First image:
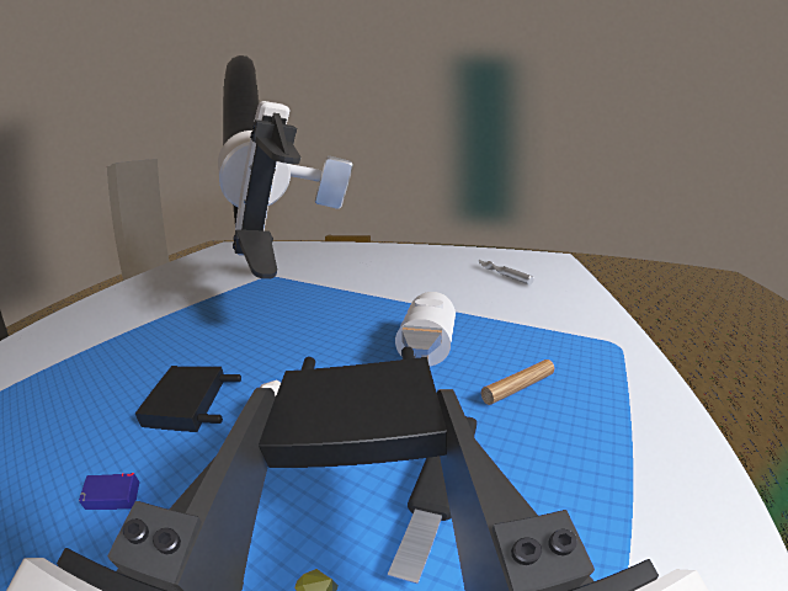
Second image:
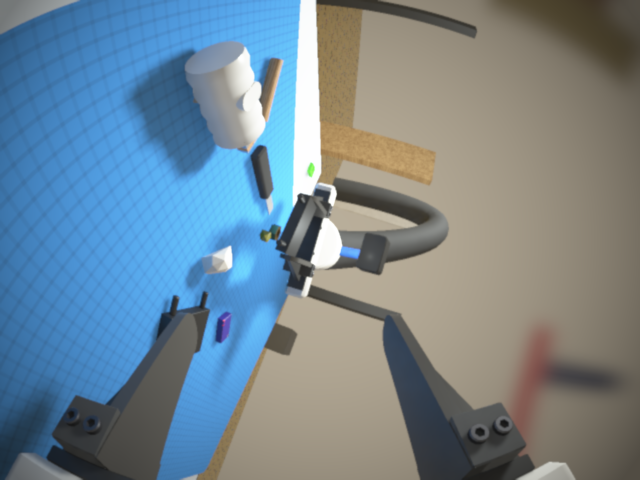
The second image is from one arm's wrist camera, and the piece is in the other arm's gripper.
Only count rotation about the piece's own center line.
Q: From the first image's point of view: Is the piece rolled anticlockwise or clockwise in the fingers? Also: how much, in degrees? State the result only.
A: 7° anticlockwise
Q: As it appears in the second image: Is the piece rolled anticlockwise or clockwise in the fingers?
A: Clockwise
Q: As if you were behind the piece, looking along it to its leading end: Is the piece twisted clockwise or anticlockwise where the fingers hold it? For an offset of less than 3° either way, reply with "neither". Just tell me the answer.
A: Anticlockwise
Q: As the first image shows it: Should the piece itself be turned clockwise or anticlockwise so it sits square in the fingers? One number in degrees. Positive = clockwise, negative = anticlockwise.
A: 7
